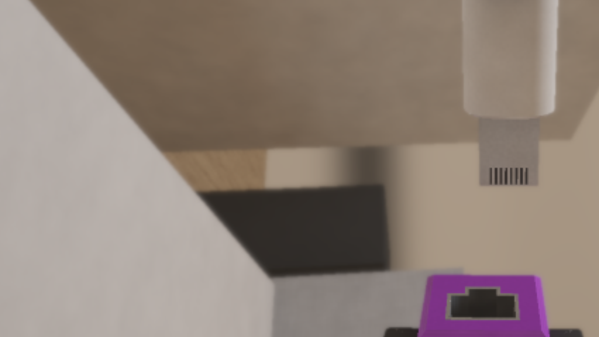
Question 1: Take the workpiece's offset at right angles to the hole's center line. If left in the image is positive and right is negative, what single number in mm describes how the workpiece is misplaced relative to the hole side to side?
-5 mm
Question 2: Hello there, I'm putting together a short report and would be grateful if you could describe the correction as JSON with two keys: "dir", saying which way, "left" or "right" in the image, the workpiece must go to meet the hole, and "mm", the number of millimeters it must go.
{"dir": "left", "mm": 5}
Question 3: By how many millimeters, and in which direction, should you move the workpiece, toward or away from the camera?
16 mm toward the camera
